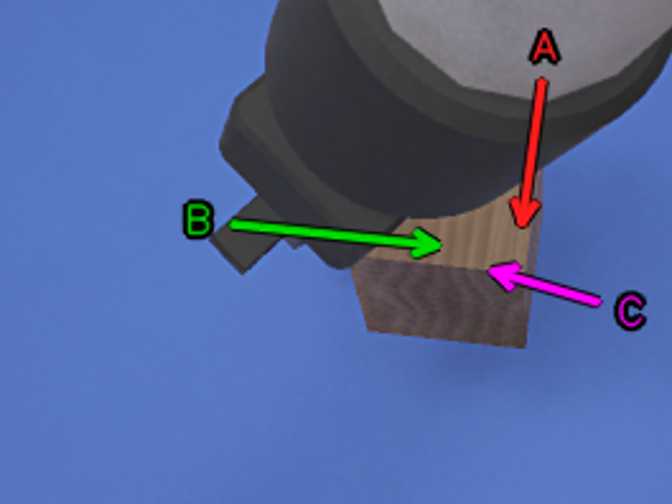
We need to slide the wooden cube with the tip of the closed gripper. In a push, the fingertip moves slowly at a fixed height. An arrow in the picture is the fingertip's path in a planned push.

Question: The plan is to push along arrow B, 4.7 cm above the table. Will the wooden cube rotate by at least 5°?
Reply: Yes.
